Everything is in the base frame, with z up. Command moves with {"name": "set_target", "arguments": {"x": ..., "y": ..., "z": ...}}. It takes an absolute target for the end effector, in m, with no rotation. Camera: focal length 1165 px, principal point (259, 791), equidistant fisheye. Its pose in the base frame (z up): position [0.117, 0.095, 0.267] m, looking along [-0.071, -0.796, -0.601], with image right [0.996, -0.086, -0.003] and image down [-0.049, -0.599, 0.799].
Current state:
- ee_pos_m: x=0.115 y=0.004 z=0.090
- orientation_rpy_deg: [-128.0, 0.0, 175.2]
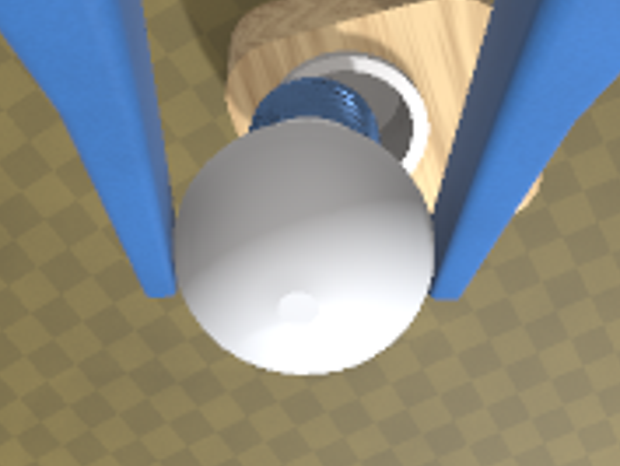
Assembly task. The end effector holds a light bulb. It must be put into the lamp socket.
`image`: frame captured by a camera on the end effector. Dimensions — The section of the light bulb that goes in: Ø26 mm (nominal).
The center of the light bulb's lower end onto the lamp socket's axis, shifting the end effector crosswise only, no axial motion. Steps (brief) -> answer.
Now at x=0.115 y=0.004 z=0.090
Move by x=0.007 y=-0.002 z=0.000
x: 0.115 + 0.007 = 0.122
y: 0.004 - 0.002 = 0.002
z: 0.090 + 0.000 = 0.090
Final answer: {"name": "set_target", "arguments": {"x": 0.122, "y": 0.002, "z": 0.090}}
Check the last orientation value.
[-128.0, 0.0, 175.2]
